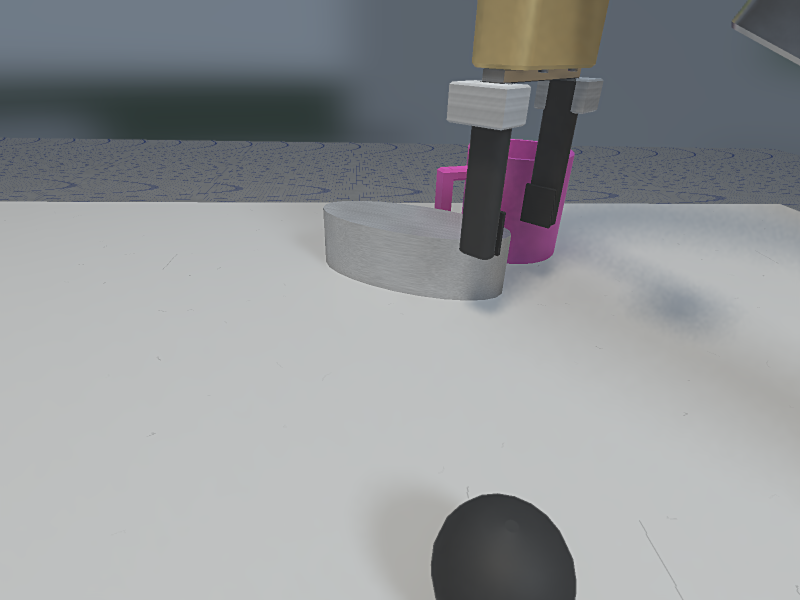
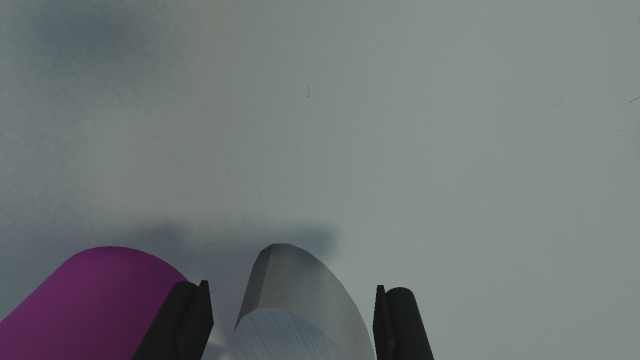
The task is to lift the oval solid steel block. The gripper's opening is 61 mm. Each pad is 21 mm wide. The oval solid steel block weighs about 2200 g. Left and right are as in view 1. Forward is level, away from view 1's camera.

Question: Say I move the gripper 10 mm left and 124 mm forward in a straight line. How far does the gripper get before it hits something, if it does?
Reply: About 30 mm
